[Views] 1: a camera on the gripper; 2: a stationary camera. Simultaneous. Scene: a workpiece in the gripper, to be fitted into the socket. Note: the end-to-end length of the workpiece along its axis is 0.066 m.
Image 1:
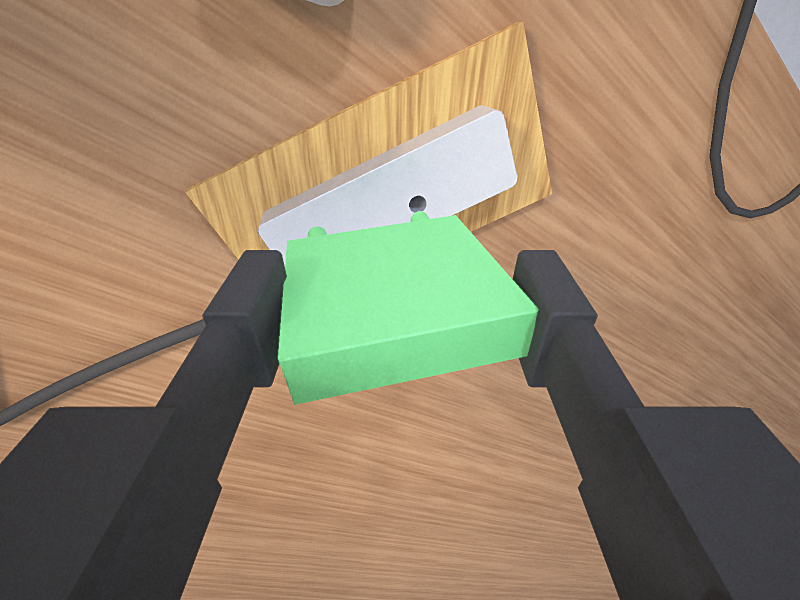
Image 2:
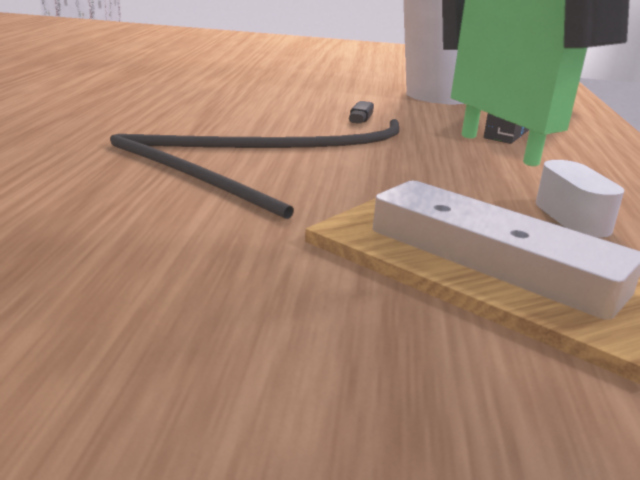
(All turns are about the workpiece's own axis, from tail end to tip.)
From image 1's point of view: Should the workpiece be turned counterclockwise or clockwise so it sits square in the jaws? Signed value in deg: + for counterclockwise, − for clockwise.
-4
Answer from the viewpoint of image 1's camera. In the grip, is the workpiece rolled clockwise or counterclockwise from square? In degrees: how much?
4° counterclockwise
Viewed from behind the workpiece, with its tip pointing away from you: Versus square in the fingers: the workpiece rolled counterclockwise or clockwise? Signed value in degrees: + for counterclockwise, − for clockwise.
4
